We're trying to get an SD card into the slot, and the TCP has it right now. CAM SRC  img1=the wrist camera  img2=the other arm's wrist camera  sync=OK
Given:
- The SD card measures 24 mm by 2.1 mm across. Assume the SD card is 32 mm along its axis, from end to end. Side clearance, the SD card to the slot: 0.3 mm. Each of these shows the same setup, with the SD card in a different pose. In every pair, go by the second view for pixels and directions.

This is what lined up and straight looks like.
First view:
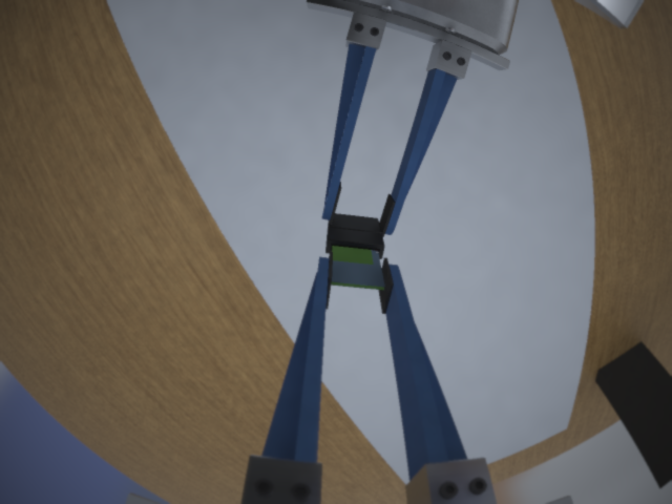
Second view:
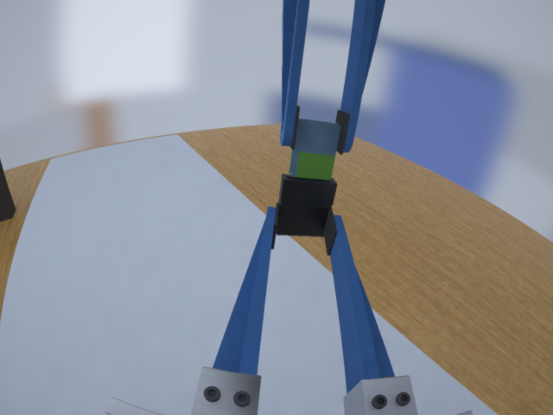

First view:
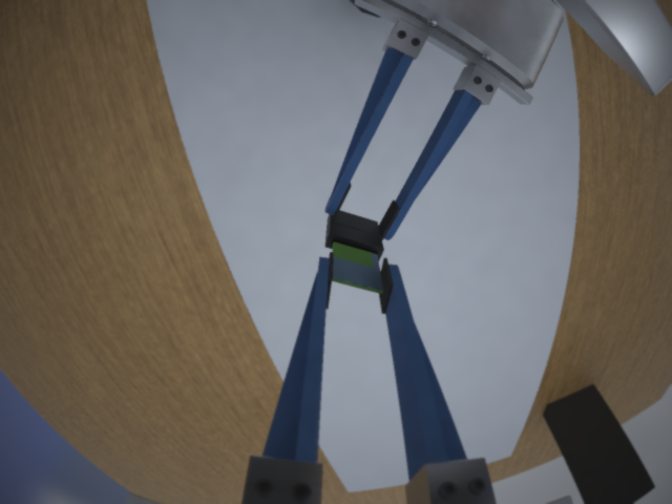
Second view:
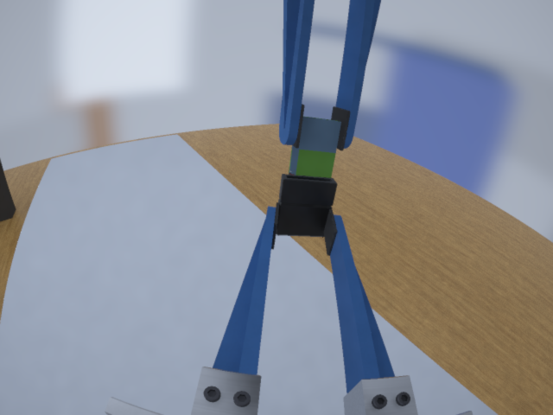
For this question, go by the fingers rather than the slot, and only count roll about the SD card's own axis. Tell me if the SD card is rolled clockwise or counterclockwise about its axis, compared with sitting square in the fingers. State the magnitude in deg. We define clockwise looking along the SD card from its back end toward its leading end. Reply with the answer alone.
clockwise, 11°
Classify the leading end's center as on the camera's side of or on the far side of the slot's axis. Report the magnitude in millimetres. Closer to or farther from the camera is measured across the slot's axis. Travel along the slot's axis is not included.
camera's side, 0.2 mm
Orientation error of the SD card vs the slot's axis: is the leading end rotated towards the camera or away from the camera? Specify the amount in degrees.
0°
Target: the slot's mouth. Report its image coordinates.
[309, 178]
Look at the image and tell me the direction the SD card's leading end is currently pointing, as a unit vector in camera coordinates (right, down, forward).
[-0.10, 0.89, 0.45]

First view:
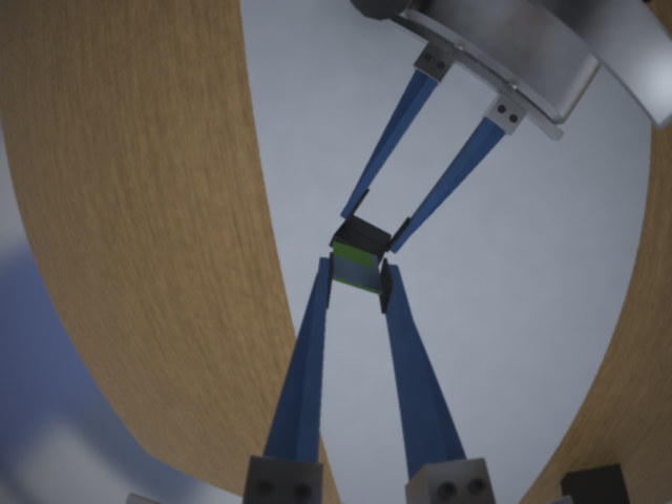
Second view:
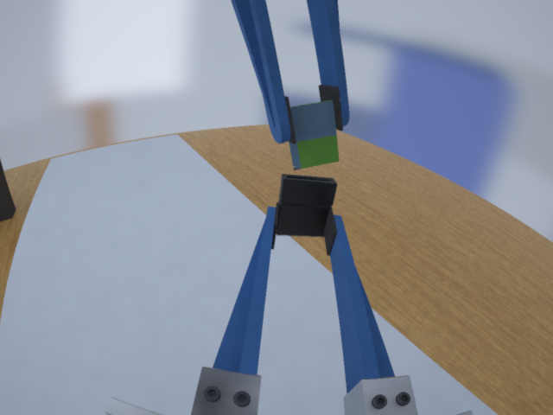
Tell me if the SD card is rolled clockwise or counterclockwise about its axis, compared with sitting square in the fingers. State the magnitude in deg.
clockwise, 15°
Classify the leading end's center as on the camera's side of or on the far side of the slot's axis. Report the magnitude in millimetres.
camera's side, 7.4 mm
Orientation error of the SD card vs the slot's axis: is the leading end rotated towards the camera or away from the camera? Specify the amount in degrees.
away, 9°
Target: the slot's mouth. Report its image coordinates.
[309, 178]
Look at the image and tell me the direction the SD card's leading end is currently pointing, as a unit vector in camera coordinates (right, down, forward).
[0.18, 0.83, 0.53]

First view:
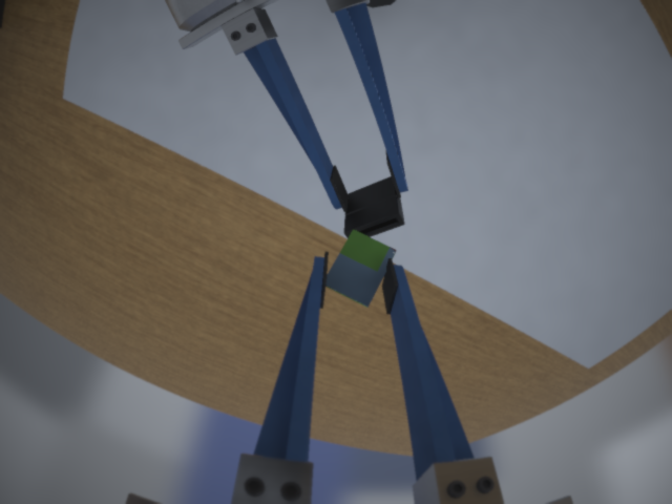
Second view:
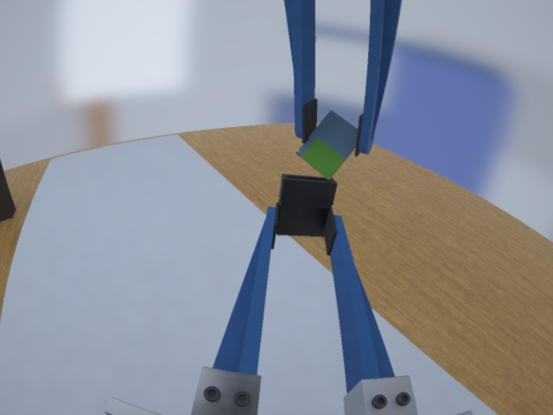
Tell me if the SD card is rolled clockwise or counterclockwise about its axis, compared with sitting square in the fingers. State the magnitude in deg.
counterclockwise, 5°
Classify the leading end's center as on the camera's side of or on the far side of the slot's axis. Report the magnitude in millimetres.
far side, 1.9 mm
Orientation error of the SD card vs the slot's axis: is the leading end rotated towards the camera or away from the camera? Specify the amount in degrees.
towards, 15°
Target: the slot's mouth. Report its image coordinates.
[309, 178]
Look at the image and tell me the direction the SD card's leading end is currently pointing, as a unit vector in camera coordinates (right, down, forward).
[-0.61, 0.76, 0.24]

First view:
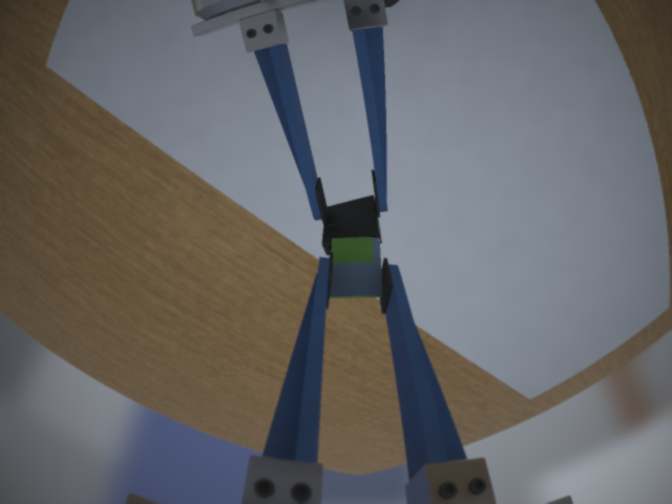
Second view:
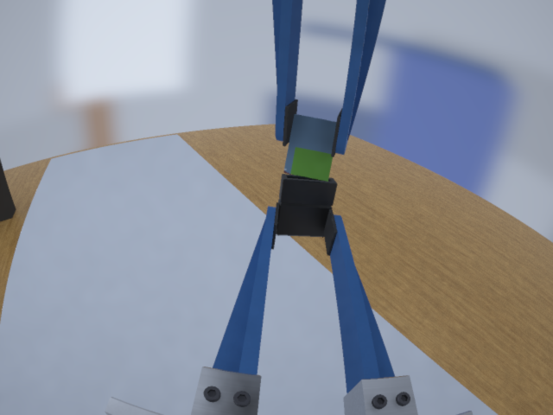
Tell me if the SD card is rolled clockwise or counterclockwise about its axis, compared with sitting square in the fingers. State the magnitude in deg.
counterclockwise, 11°
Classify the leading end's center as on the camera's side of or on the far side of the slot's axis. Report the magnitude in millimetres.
camera's side, 5.6 mm
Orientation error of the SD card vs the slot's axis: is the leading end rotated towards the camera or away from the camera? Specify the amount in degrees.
towards, 16°
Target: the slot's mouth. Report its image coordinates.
[309, 178]
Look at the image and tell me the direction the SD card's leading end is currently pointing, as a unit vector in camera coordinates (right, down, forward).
[-0.18, 0.97, 0.19]

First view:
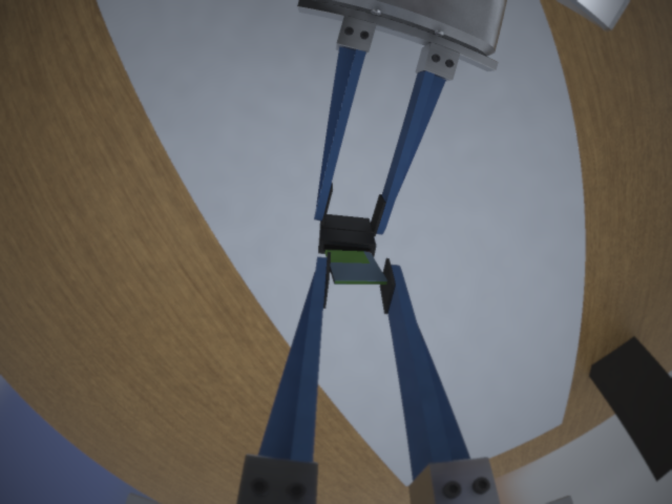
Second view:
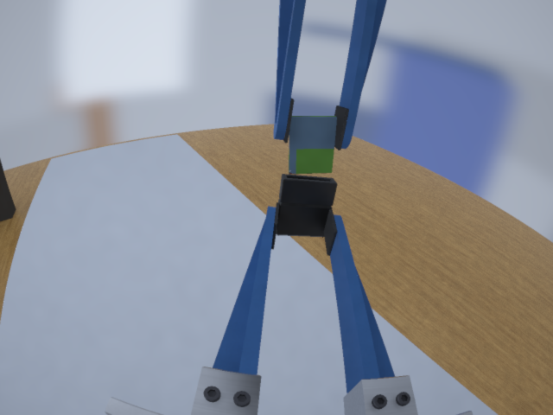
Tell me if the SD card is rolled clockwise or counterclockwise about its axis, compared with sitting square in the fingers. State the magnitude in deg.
counterclockwise, 1°
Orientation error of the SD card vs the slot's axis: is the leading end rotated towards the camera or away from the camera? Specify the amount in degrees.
away, 8°
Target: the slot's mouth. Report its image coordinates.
[309, 178]
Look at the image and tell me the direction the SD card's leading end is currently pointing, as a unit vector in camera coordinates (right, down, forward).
[0.01, 0.83, 0.56]
